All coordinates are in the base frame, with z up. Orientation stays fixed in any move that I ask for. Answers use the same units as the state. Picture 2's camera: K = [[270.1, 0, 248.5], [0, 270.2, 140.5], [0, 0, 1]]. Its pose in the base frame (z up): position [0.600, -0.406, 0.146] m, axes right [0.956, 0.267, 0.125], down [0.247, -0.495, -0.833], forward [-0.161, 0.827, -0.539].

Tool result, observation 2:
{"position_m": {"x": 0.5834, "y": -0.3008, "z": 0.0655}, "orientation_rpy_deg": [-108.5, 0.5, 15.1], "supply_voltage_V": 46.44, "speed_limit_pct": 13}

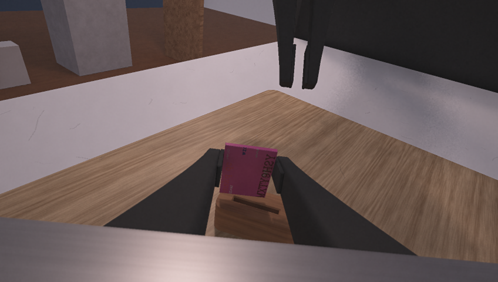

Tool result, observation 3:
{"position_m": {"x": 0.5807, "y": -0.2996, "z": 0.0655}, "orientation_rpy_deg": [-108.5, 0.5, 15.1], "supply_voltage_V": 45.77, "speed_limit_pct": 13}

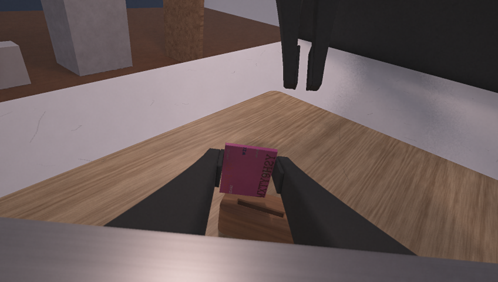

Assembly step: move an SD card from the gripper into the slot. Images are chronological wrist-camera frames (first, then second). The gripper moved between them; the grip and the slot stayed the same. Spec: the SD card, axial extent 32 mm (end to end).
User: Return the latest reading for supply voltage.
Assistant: 45.77 V

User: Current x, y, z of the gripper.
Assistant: {"x": 0.5807, "y": -0.2996, "z": 0.0655}

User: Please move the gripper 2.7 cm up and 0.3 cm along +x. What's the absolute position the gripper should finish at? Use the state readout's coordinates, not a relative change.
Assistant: {"x": 0.5837, "y": -0.2996, "z": 0.0925}
